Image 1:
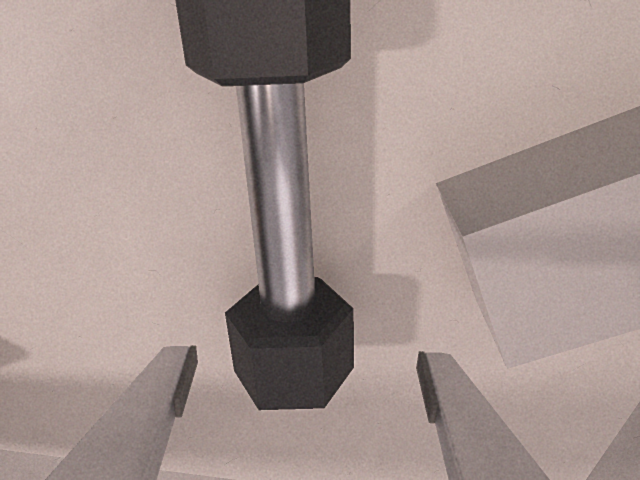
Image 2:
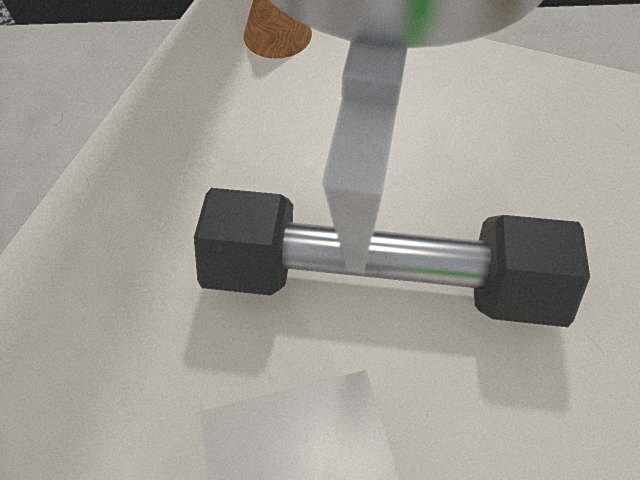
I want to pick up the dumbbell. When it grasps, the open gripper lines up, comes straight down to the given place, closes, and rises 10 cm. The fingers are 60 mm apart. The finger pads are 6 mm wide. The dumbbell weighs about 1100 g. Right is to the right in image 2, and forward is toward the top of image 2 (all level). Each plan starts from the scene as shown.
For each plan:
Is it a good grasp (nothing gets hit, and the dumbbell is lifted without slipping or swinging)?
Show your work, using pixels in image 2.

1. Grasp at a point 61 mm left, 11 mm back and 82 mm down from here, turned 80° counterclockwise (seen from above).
Open fingertips: [182, 278] and [292, 319]
Their height above the table: 21 mm
Way in: clear.
The fingers overlap it by 12 mm from their tips.
They meet a corner or a slope.
That's too steep for friction to hold.
Answer: No

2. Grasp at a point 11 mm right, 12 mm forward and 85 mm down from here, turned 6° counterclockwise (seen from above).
Open fingertips: [377, 312] and [381, 209]
Their height above the table: 18 mm
Way in: clear.
The fingers overlap it by 19 mm from their tips.
Width at the pads: 23 mm
Once gripped, the pads press on it head-on.
Weight: about 1100 g
Center of mass: [383, 254], 2 mm horizontally from the middle of where it's gripped
The pads can hold that.
Answer: Yes

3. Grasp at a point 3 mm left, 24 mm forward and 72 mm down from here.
Open fingertips: [343, 279] and [362, 179]
Their height above the table: 31 mm
Way in: clear.
The fingers overlap it by 6 mm from their tips.
They meet a corner or a slope.
That's too steep for friction to hold.
Answer: No

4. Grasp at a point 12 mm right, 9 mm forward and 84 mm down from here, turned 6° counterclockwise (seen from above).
Open fingertips: [381, 318] and [385, 214]
Their height above the table: 19 mm
Way in: clear.
The fingers overlap it by 18 mm from their tips.
Width at the pads: 23 mm
Once gripped, the pads press on it head-on.
Weight: about 1100 g
Center of mass: [383, 254], 0 mm horizontally from the middle of where it's gripped
The pads can hold that.
Answer: Yes
